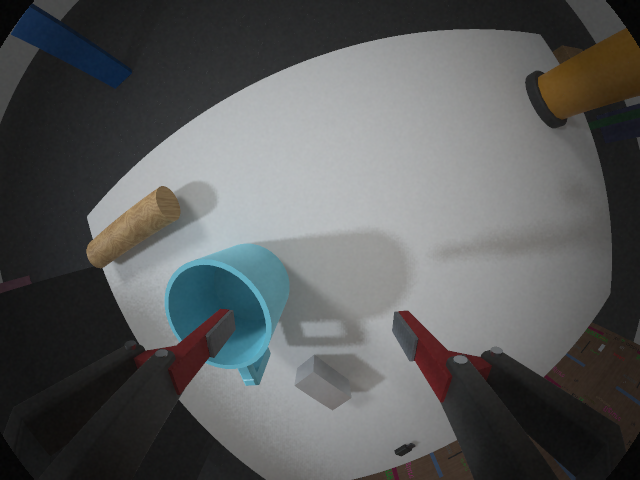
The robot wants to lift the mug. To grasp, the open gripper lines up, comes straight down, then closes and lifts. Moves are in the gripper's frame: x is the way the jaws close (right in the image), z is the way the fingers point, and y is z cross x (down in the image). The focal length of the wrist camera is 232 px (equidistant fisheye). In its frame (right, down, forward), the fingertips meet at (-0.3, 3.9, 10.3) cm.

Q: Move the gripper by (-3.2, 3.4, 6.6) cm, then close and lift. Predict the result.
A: It's held firmly, and lifts cleanly.
